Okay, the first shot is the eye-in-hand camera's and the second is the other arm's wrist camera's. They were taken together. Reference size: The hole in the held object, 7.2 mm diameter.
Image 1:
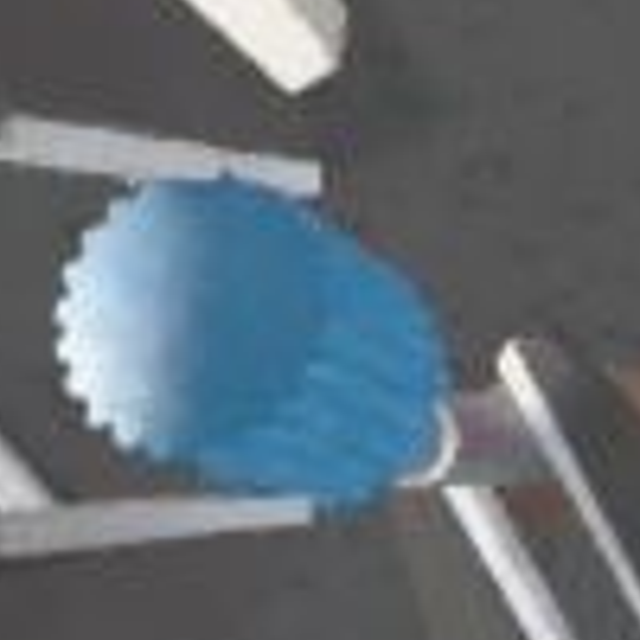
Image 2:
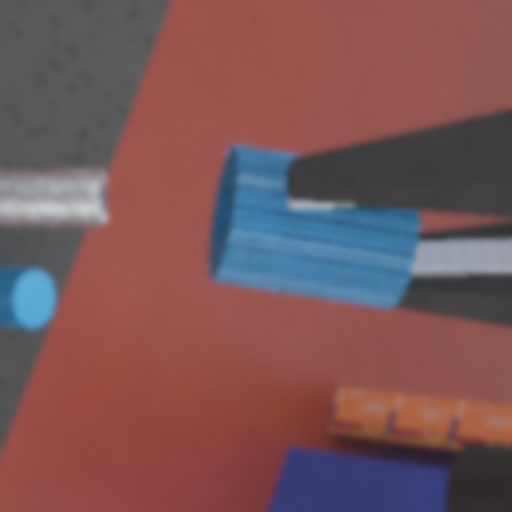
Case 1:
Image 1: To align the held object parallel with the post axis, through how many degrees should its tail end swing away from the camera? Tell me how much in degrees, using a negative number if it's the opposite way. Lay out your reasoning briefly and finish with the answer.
Leading end at (322, 380)
20 mm back along its center line: (207, 321)
If it were straight, that would be at (176, 368)
The difference has a component of 26.2 px closer to the camera
At about 15.42 px/mm, that's 26.2 / 15.42 = 1.7 mm
Its tail end leans asin(1.7 / 20) = 5° that way, so its leading end points farther from the camera
So: +5
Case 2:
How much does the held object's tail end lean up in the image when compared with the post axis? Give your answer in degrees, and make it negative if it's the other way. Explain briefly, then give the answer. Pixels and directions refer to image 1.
Leading end at (322, 380)
20 mm back along its center line: (207, 321)
If it were straight, that would be at (176, 368)
The difference has a component of 48.7 px up in the image
At about 17.46 px/mm, that's 48.7 / 17.46 = 2.8 mm
Its tail end leans asin(2.8 / 20) = 8° that way, so its leading end points down in the image
So: +8
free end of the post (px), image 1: (407, 437)
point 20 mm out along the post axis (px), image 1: (282, 433)
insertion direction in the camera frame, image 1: [0.44, 0.03, 0.90]
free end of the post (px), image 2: (106, 198)
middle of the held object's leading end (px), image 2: (222, 212)
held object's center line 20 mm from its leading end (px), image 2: (379, 238)
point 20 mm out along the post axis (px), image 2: (274, 201)
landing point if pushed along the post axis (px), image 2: (106, 210)
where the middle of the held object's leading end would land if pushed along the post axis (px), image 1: (408, 388)
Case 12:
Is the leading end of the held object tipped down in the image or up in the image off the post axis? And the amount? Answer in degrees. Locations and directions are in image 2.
up, 8°
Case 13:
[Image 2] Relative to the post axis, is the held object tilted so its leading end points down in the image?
no
